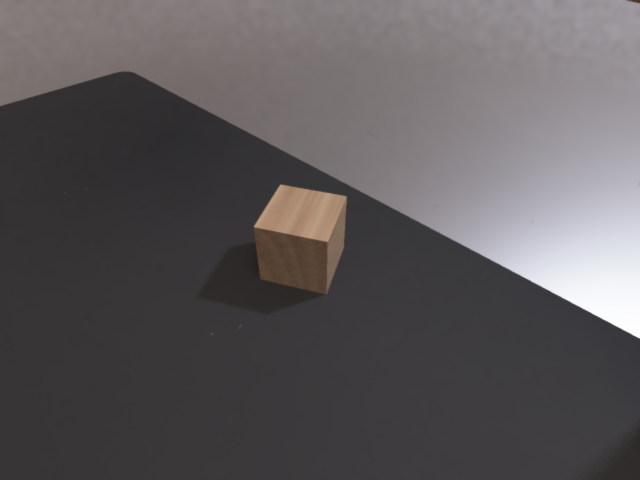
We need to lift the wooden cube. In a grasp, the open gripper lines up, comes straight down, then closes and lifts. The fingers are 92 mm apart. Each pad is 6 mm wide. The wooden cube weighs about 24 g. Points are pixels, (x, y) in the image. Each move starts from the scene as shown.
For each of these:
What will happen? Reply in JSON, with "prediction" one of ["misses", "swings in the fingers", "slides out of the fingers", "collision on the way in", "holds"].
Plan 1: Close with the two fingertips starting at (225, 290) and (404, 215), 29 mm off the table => {"prediction": "slides out of the fingers"}
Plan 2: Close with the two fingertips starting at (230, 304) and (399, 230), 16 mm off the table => {"prediction": "slides out of the fingers"}
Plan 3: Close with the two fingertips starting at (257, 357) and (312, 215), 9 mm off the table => {"prediction": "holds"}
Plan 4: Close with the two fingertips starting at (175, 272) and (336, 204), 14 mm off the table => {"prediction": "slides out of the fingers"}
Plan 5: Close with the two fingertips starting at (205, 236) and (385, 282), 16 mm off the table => {"prediction": "holds"}
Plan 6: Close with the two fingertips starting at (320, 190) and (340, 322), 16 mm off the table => {"prediction": "holds"}
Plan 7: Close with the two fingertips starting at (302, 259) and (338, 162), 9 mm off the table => {"prediction": "collision on the way in"}
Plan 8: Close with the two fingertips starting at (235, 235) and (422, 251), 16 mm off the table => {"prediction": "holds"}
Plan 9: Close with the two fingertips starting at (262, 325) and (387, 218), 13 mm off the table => {"prediction": "slides out of the fingers"}
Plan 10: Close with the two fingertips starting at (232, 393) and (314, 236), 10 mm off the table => {"prediction": "collision on the way in"}
